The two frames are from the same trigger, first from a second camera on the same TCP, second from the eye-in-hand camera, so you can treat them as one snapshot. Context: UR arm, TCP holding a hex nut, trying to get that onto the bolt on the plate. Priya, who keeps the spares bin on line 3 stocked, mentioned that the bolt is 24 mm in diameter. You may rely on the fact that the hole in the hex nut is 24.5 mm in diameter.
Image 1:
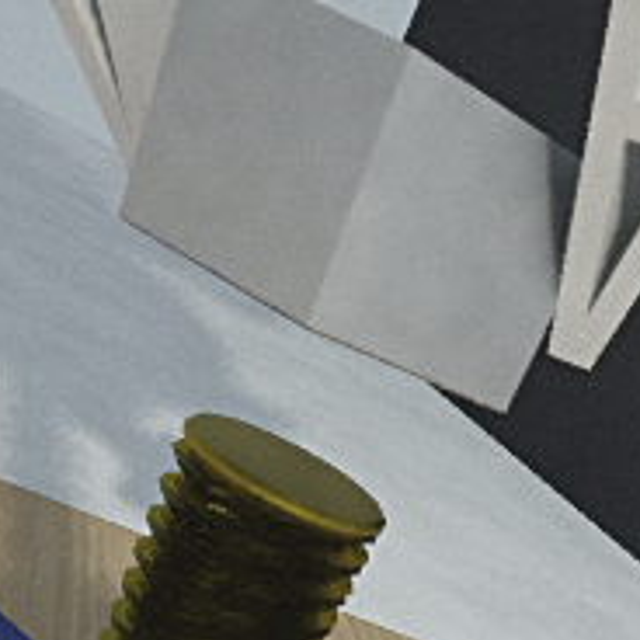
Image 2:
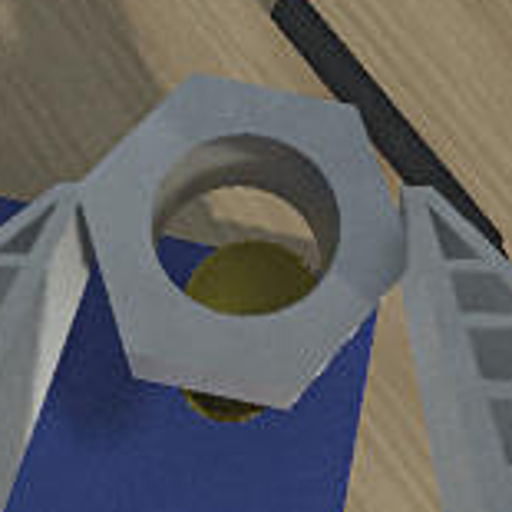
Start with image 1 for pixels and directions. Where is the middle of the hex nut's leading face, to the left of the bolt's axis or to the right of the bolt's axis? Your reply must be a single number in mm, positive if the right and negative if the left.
-3
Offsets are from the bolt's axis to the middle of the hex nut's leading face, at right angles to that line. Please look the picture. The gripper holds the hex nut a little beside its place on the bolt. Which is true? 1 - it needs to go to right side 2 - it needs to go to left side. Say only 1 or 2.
1
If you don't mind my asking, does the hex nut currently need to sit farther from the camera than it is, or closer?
closer
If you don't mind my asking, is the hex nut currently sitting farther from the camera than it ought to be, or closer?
farther
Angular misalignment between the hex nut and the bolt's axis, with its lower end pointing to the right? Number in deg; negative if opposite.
2.4
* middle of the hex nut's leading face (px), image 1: (328, 311)
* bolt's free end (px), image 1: (290, 466)
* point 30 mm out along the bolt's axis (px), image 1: (427, 161)
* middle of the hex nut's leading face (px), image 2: (238, 265)
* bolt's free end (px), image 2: (255, 307)
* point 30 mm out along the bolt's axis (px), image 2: (279, 253)
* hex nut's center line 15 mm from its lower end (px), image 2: (244, 234)
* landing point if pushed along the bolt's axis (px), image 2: (230, 289)
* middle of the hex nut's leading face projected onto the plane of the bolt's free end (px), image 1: (270, 445)
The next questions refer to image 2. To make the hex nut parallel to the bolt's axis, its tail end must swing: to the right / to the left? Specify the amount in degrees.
2.0° right
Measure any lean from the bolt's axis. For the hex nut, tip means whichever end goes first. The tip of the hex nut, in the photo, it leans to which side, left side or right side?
right
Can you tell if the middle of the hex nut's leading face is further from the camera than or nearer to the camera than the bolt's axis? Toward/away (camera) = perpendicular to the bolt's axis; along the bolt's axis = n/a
further
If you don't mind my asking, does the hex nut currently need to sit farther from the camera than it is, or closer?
closer
